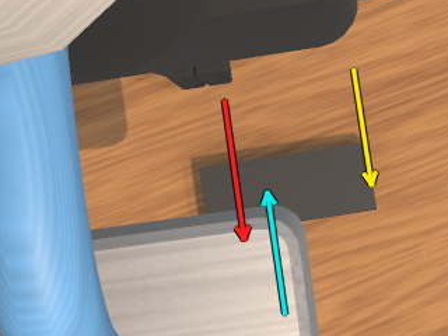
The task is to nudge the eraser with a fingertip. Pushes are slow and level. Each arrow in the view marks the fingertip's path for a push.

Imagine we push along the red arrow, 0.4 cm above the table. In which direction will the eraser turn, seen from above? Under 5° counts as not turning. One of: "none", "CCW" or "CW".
CCW
